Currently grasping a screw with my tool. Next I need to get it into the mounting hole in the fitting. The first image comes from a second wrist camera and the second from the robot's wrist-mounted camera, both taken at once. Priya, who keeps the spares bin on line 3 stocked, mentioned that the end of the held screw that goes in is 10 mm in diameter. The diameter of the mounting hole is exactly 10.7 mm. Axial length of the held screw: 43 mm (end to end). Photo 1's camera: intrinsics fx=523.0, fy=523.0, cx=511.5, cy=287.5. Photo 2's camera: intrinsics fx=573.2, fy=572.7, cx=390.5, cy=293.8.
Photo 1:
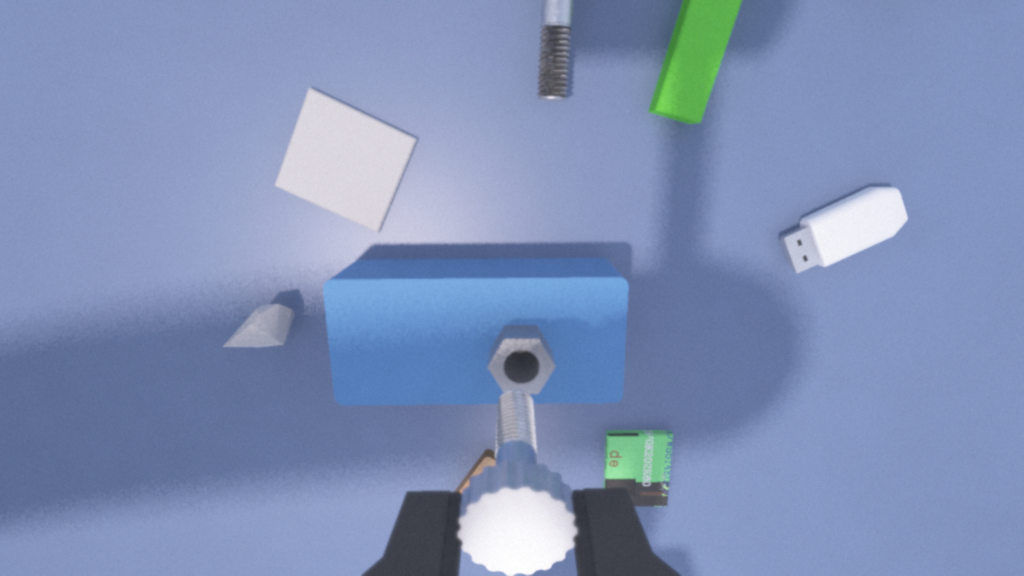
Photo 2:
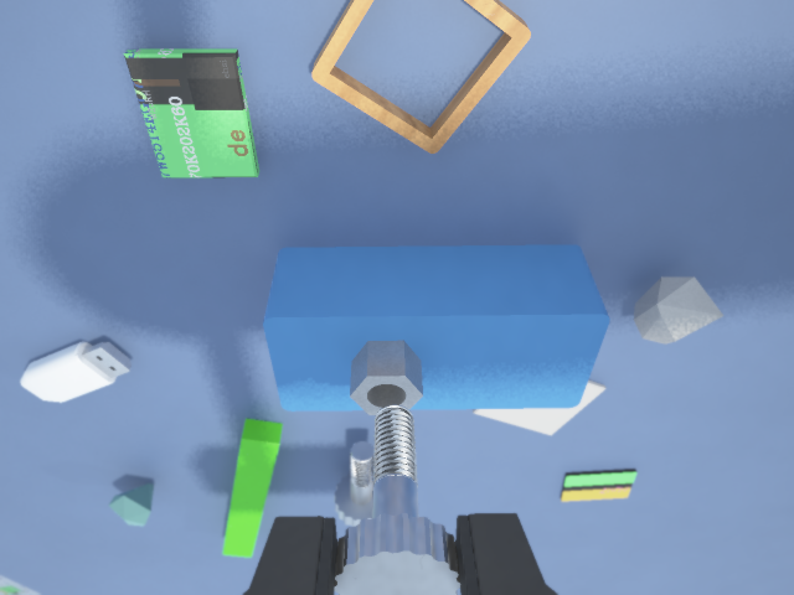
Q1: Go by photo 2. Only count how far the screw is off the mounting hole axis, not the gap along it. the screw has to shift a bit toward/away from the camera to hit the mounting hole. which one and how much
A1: away, 6 mm
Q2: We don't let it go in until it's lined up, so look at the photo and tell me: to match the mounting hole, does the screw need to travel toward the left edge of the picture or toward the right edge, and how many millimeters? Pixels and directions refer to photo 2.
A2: Toward the left edge, 2 mm
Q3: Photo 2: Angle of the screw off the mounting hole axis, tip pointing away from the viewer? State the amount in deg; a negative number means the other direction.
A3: 9
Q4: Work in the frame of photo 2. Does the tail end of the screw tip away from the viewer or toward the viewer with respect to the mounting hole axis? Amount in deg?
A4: toward, 9°
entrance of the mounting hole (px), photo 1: [521, 366]
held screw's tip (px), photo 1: [515, 402]
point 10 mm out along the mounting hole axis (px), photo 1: [522, 381]
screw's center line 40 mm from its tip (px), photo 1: [517, 520]
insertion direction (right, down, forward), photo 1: [0.00, -0.25, 0.97]
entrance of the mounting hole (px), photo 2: [386, 396]
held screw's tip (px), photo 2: [394, 417]
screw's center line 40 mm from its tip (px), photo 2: [396, 571]
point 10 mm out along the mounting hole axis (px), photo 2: [386, 427]
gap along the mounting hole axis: 11 mm
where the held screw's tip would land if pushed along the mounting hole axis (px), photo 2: [393, 382]
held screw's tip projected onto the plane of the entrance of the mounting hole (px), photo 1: [515, 385]
